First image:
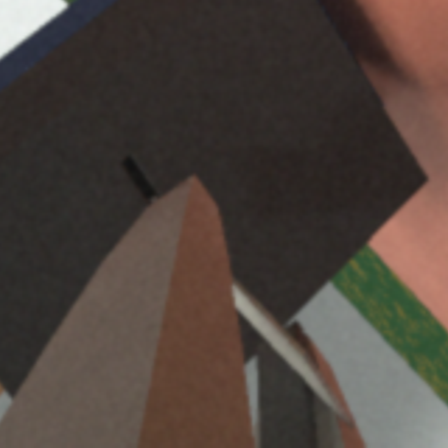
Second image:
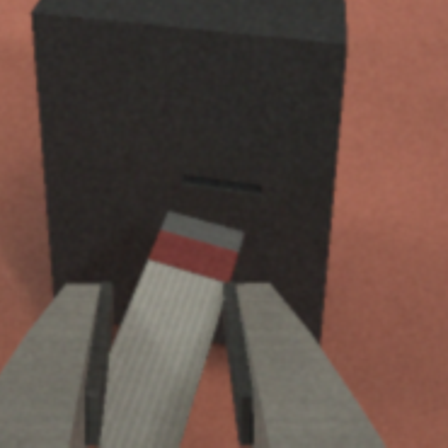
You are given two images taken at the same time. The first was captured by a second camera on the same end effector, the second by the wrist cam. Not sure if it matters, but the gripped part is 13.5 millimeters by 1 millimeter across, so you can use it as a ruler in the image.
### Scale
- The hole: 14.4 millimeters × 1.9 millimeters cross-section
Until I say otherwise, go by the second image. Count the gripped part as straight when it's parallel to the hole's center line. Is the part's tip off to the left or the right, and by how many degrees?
The right, 8°
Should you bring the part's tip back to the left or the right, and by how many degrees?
The left, 8°
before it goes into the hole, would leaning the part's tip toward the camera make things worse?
yes
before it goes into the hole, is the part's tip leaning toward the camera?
yes
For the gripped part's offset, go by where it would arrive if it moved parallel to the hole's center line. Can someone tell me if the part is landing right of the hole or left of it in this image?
It's landing left of it.
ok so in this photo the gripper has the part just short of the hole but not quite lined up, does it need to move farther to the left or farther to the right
farther to the right
